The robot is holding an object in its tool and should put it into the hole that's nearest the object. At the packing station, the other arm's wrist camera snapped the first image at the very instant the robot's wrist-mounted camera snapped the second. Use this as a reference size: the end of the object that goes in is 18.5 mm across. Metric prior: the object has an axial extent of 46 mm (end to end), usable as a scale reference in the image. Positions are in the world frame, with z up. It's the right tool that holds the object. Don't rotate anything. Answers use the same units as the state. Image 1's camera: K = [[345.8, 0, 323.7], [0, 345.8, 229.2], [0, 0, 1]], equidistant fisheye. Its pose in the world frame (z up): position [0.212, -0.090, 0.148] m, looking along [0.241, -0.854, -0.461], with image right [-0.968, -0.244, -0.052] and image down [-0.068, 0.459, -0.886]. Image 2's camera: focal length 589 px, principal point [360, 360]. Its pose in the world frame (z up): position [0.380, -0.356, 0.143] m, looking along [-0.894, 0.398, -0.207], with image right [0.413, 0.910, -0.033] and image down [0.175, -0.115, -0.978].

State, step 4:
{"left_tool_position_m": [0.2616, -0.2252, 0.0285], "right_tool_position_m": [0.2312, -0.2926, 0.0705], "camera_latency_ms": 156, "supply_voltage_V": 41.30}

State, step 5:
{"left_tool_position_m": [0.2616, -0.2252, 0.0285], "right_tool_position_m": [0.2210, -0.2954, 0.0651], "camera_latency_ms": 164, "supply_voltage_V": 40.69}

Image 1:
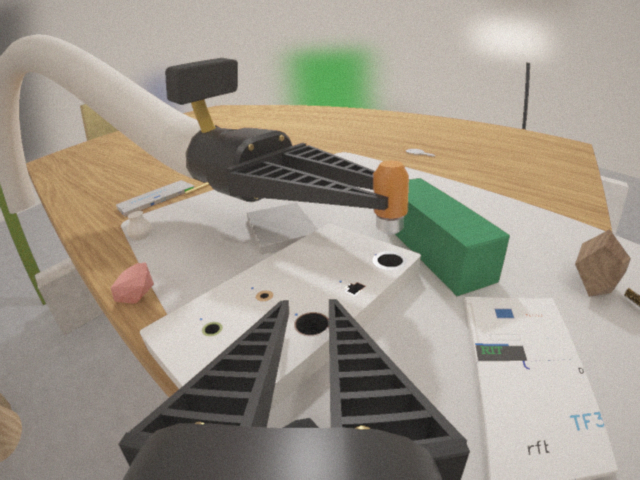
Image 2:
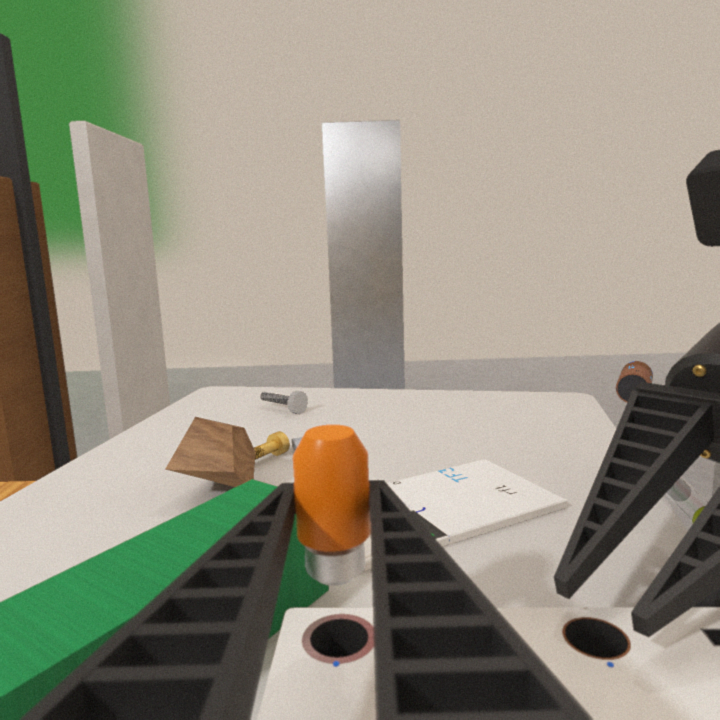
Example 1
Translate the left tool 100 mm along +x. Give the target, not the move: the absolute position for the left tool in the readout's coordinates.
[0.3616, -0.2252, 0.0285]
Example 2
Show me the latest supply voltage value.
40.69 V
